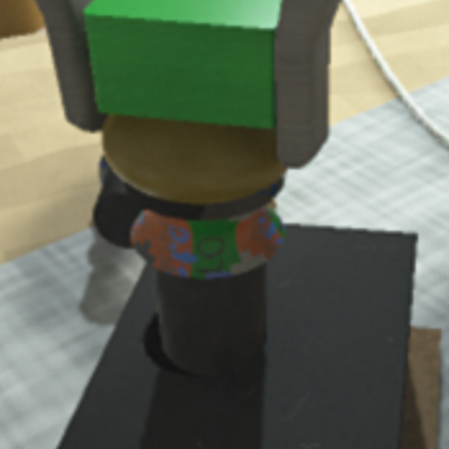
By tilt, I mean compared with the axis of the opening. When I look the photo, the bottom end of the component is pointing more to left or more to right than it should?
left

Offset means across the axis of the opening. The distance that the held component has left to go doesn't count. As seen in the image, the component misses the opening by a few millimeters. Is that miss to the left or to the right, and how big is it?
To the right, 2.6 mm

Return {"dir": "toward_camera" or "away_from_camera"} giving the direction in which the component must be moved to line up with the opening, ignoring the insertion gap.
{"dir": "away_from_camera"}

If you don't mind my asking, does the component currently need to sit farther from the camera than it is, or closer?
farther
